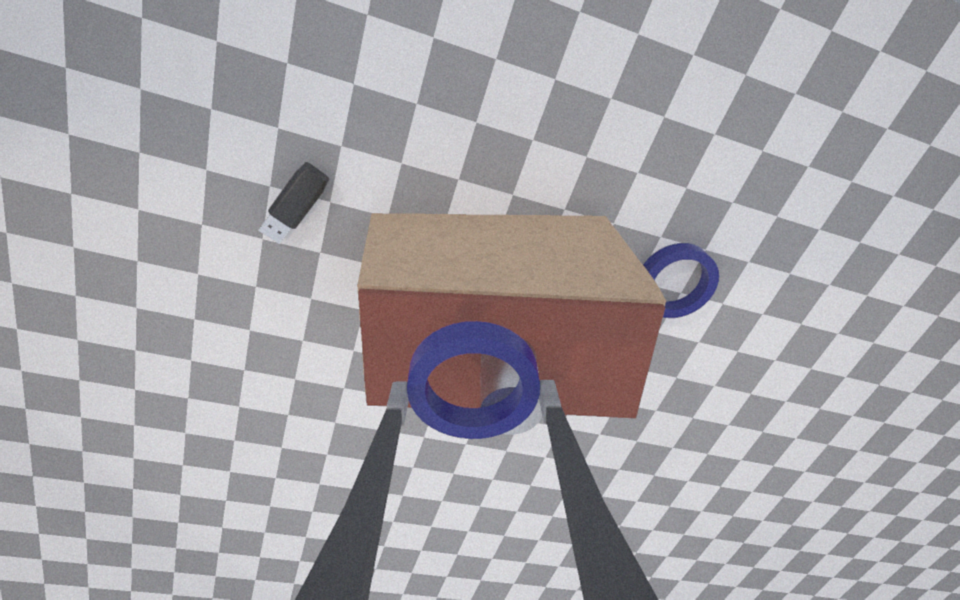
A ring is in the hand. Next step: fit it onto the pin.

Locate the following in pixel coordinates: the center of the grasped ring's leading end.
(473, 373)
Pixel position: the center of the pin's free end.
(511, 411)
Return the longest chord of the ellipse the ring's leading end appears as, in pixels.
127 px
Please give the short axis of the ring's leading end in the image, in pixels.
98 px
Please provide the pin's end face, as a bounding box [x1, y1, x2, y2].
[480, 387, 542, 434]
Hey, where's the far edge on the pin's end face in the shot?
(511, 434)
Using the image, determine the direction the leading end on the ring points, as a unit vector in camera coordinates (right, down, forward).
[-0.02, -0.53, 0.85]
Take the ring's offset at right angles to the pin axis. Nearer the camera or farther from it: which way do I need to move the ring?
Farther from it.
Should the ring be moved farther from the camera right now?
Yes
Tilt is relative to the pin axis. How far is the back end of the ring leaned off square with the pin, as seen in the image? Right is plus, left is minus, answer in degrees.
2°
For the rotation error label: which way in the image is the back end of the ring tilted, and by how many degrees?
Right, 2°
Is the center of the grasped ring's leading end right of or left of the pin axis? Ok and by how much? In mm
Left, 13.5 mm
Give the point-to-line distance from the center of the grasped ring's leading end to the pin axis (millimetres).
23.1 mm
